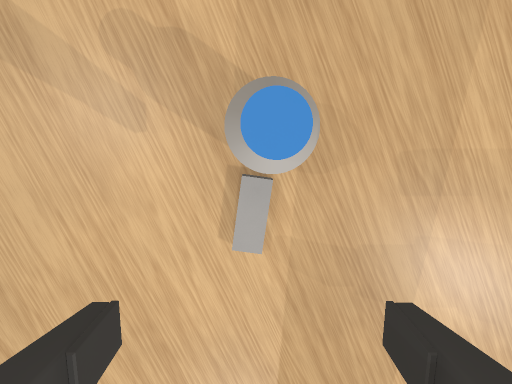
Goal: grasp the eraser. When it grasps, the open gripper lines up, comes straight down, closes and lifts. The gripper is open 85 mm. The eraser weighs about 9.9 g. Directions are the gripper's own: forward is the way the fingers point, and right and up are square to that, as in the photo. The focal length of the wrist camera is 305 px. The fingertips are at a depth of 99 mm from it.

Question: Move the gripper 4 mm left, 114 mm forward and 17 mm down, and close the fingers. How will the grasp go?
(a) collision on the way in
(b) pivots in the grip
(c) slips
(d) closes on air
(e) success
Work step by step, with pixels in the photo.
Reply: Open fingertips: (186, 248) and (307, 249)
Their height above the table: 7 mm
Way in: clear.
The fingers overlap it by 4 mm from their tips.
Width at the pads: 21 mm
Once gripped, the pads press on it head-on.
Weight: about 9.9 g
Center of mass: (252, 213), 23 mm horizontally from the middle of where it's gripped
The pads can hold that.
Answer: e
